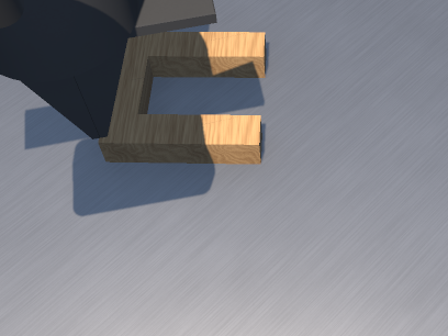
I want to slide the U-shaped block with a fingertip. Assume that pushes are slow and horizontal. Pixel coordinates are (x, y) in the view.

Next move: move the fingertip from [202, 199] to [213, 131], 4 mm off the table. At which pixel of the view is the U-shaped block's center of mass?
[176, 94]

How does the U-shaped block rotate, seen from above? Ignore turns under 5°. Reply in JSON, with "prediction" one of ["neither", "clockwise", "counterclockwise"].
{"prediction": "counterclockwise"}
